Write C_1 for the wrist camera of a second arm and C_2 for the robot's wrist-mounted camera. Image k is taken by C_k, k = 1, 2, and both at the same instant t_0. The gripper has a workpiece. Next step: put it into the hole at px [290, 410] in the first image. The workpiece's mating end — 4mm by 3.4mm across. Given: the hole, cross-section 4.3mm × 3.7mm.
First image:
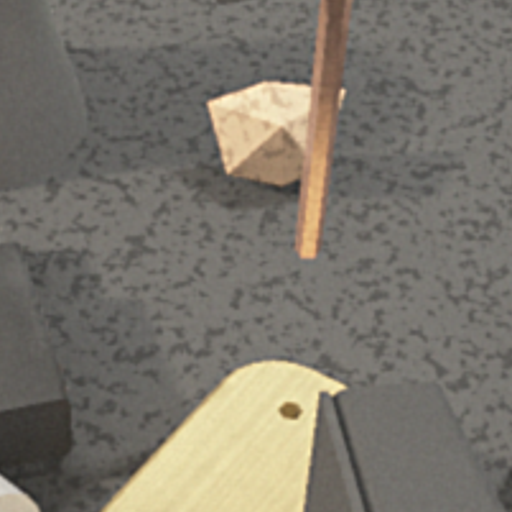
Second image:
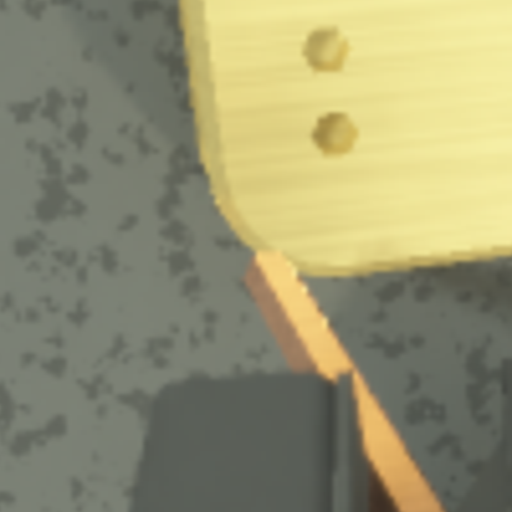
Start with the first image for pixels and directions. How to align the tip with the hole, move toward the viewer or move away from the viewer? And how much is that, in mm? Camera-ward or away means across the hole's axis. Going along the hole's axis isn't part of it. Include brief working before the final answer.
The first image: tip at [307, 250], hole at [290, 410]
The second image: tip at [269, 274], hole at [335, 134]
Let g be the gap along the axis, d the offset away from the first image's camera, and s the offset to the right in the first image
s ≈ -0.7 mm
In the first image it looks 24.2 mm out along the axis: 0.69 g + 0.73 d = 24.2
In the second image it looks -10.3 mm across the axis (right is positive): -1.0 d + 0.08 s = -10.3
Solving: g = 24.2 mm, d = 10.2 mm
So: 10.2 mm toward
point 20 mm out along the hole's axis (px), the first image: [303, 318]
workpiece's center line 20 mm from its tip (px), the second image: [312, 348]
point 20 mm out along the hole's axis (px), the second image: [370, 183]
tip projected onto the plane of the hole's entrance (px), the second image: [238, 202]
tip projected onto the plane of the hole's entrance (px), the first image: [292, 365]
